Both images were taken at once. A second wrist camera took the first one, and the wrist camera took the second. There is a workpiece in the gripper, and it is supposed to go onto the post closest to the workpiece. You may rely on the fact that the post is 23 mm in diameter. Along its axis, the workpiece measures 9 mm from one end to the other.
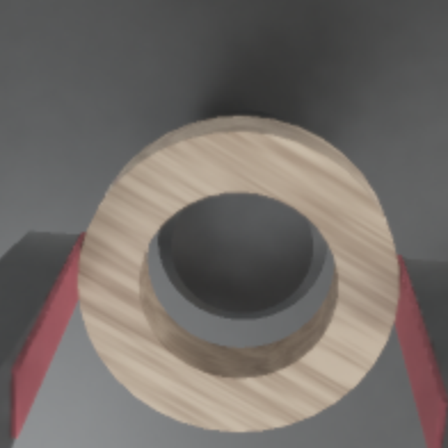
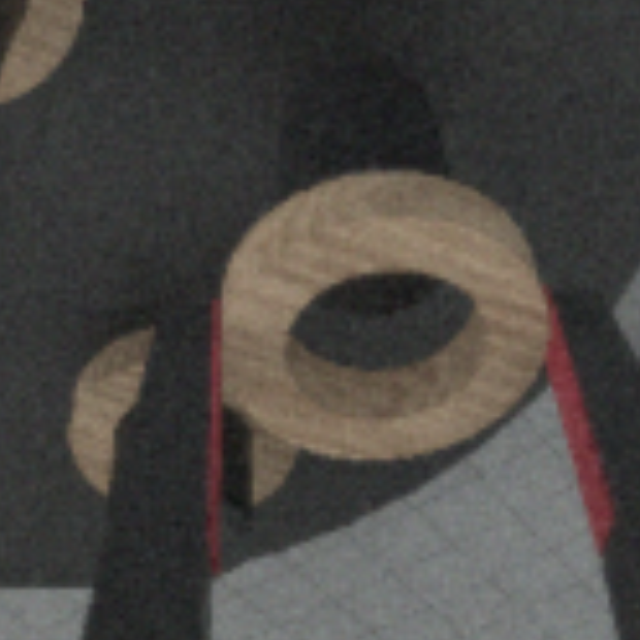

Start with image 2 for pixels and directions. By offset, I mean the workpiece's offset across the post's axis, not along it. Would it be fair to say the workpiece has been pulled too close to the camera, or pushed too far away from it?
pushed

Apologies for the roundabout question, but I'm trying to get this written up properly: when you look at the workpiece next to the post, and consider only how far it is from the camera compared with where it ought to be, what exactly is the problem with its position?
It's too far from the camera

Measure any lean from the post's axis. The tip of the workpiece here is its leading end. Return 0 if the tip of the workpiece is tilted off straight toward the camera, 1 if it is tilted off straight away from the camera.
0

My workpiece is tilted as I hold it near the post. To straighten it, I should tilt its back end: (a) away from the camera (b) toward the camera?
b
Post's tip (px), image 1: [242, 248]
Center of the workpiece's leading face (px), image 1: [241, 261]
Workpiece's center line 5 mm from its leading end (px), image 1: [239, 276]
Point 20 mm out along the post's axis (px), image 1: [237, 314]
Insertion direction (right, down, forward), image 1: [-0.01, -0.27, 0.96]
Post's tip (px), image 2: [375, 255]
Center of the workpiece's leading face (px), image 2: [380, 300]
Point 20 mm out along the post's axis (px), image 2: [389, 361]
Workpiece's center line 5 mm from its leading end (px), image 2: [384, 327]
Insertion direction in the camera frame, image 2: [-0.04, -0.52, 0.85]
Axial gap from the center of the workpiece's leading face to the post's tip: 7.4 mm
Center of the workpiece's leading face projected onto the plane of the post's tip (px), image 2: [375, 263]
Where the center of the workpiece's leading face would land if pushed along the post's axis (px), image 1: [242, 239]

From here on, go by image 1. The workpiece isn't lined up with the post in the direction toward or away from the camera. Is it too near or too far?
Too near
